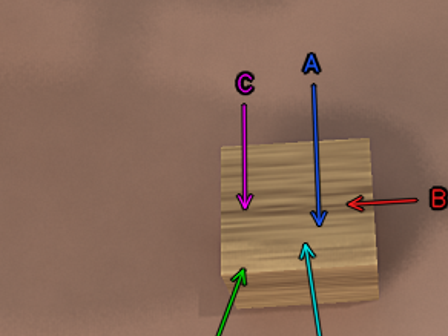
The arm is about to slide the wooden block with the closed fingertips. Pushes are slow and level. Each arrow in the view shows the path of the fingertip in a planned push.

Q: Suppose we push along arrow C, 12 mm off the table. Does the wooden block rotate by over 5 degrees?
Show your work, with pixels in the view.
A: The push goes from (244, 105) to (245, 207).
In the view, it goes mostly down.
The center of mass is at (301, 225). Projected to the push's height, it's at (303, 232).
The push's line passes left of the center of mass.
Pushing down, left of the center of mass, turns it counterclockwise.
Answer: Yes.
